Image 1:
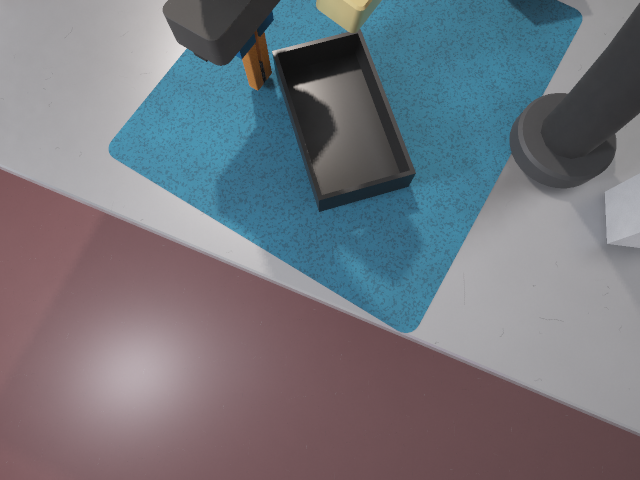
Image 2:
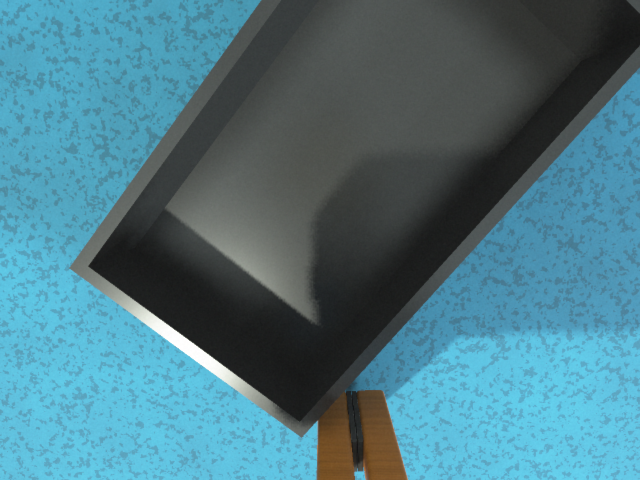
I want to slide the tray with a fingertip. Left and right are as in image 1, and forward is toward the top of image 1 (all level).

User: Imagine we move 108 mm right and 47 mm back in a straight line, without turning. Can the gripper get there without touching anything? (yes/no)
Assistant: no
